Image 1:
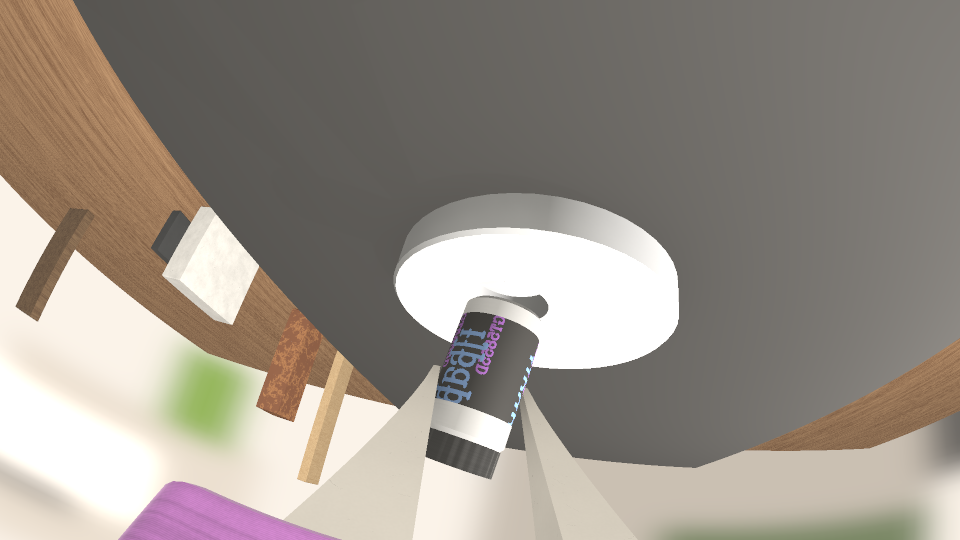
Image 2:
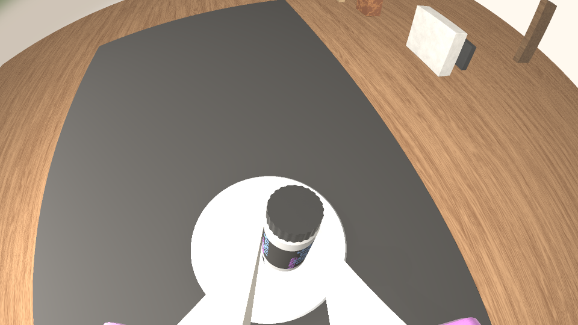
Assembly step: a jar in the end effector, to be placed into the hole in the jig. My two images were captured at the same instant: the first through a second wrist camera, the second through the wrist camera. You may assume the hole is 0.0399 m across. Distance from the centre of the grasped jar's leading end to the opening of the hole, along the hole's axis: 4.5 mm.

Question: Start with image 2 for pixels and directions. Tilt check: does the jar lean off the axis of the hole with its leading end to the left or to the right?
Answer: left
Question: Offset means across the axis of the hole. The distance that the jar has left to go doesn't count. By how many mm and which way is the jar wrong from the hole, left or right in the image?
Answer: 1.0 mm left
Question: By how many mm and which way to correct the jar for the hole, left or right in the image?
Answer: 1.0 mm right
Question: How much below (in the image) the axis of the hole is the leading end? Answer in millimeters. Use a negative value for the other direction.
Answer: -1.1
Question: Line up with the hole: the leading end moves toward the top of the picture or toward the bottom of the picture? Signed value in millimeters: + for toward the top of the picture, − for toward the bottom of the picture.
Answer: -1.1
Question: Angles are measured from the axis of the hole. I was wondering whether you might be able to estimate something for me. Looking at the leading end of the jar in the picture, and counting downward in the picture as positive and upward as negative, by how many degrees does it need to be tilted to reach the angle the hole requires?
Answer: -5.7°
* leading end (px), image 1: (506, 313)
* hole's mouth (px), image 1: (506, 303)
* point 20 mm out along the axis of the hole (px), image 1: (498, 342)
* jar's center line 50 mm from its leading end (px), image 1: (470, 414)
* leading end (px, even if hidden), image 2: (284, 251)
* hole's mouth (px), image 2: (285, 254)
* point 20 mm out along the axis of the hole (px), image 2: (284, 247)
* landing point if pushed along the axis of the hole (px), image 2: (284, 252)
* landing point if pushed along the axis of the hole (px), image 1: (507, 304)
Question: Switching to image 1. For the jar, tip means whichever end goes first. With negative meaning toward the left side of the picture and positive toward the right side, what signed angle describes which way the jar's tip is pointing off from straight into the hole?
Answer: +7.6°
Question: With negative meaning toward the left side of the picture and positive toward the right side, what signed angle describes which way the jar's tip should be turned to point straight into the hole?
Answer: -7.6°
